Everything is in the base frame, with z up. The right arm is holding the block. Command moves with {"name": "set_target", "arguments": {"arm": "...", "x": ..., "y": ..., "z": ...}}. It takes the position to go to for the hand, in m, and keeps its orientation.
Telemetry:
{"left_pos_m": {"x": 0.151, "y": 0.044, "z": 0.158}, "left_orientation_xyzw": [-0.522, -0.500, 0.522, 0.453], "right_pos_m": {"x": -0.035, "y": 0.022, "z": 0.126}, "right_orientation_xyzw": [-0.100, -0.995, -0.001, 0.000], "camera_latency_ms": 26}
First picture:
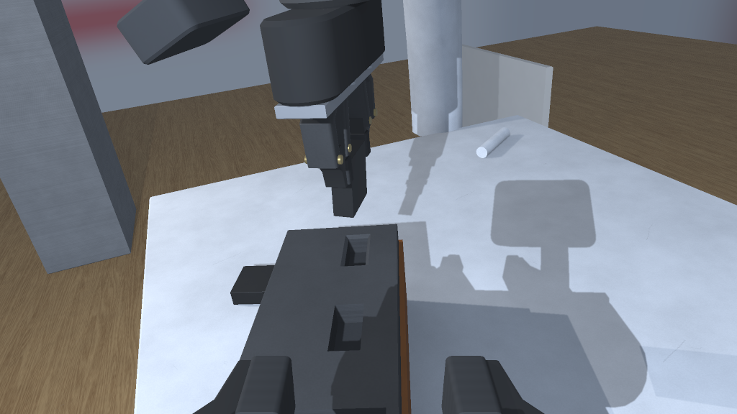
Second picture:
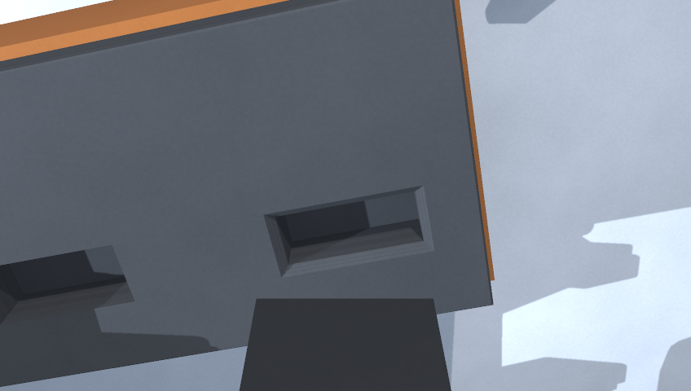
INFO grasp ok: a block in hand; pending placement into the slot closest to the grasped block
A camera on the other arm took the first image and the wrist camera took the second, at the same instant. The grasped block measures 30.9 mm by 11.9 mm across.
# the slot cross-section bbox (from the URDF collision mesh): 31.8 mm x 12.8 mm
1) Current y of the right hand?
0.022 m
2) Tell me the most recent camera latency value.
26 ms
